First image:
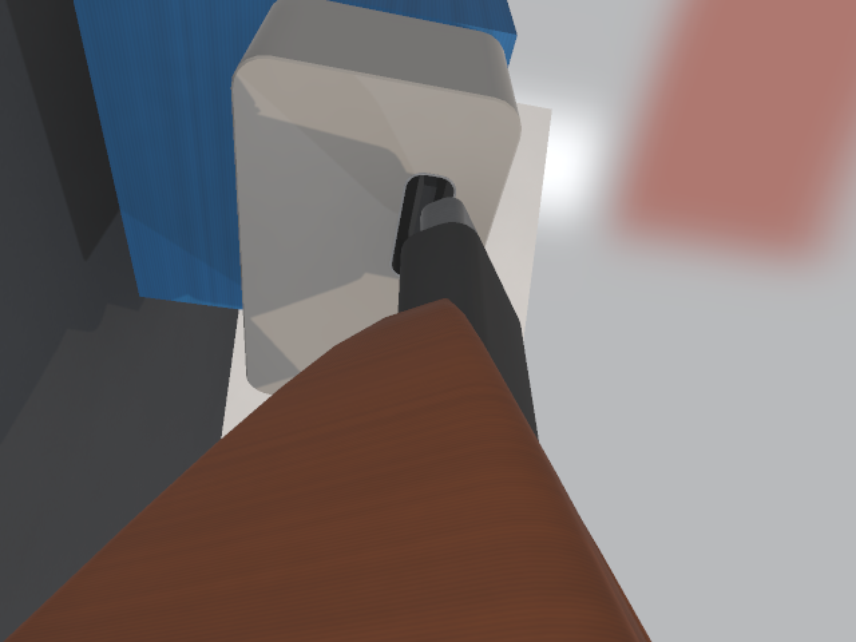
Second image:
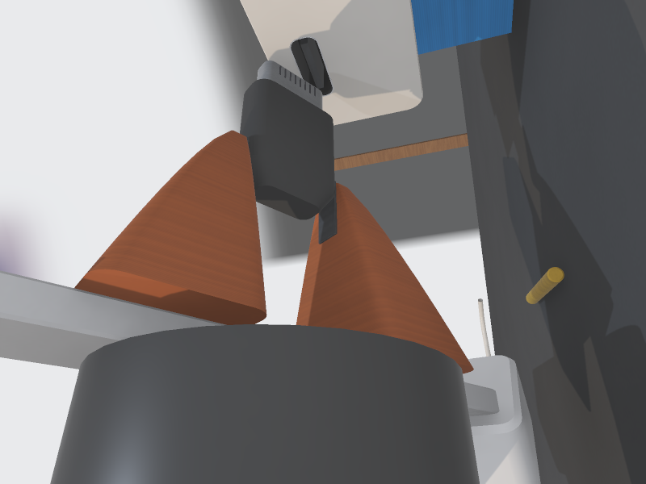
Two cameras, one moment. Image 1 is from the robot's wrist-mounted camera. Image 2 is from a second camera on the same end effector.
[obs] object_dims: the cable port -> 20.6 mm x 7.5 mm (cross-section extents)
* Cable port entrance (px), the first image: [421, 230]
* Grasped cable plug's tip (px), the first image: [461, 248]
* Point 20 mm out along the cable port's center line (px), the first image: [420, 316]
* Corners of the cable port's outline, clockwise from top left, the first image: [408, 172], [457, 180], [431, 280], [389, 274]
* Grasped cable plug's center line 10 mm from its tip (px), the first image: [464, 289]
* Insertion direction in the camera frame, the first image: [0.00, -0.71, 0.70]
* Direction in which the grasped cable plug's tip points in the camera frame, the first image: [0.00, -0.71, 0.70]
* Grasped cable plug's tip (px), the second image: [290, 83]
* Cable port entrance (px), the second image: [312, 69]
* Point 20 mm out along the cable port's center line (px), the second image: [312, 120]
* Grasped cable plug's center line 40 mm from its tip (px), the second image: [286, 197]
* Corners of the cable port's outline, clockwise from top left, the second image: [288, 42], [314, 35], [334, 93], [310, 98]
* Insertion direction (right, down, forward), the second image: [-0.01, -0.86, 0.50]
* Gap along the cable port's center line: 3.4 mm
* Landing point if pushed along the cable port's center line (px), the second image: [291, 75]
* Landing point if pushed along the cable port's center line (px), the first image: [460, 235]

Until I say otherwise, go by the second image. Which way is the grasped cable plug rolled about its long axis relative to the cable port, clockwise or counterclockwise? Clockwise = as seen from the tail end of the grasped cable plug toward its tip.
Counterclockwise

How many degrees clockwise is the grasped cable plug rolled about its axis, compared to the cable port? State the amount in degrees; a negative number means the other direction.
-34.8

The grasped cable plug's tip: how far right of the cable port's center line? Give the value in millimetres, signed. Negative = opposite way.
-6.1

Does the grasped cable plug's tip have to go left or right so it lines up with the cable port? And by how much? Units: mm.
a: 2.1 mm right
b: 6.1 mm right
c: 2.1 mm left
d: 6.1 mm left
b

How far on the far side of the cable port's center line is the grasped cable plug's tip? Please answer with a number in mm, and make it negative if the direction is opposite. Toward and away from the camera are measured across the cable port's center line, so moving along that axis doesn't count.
2.4

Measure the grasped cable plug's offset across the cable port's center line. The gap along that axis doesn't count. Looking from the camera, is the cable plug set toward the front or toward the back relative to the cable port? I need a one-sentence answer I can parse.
It is set toward the back.

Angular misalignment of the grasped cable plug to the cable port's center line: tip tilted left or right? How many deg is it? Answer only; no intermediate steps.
0.0°
